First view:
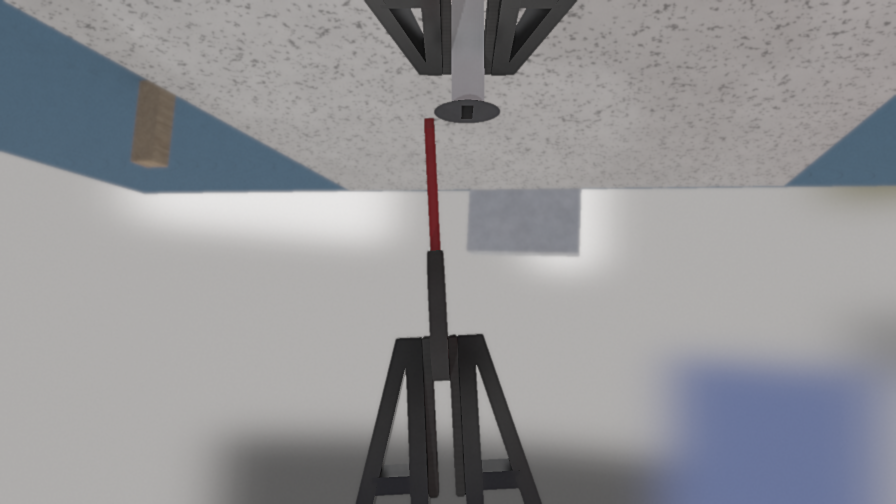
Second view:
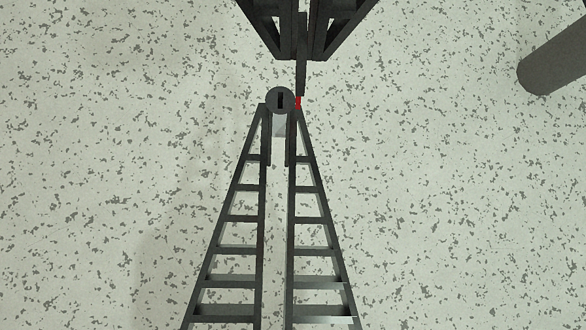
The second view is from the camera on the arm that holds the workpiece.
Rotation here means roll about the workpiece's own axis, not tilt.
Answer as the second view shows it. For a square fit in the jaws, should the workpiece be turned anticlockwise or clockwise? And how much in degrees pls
0.0°
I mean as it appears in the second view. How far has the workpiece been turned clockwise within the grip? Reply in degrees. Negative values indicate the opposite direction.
0.0
